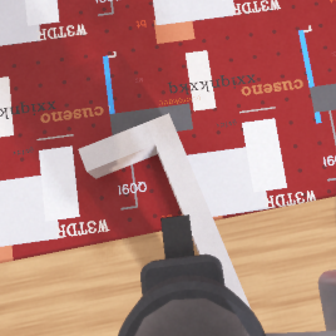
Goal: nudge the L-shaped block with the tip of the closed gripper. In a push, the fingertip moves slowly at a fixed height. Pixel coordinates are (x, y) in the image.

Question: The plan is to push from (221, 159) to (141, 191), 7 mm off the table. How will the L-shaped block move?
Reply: It slides, and turns counterclockwise by about 25° (seen from above).
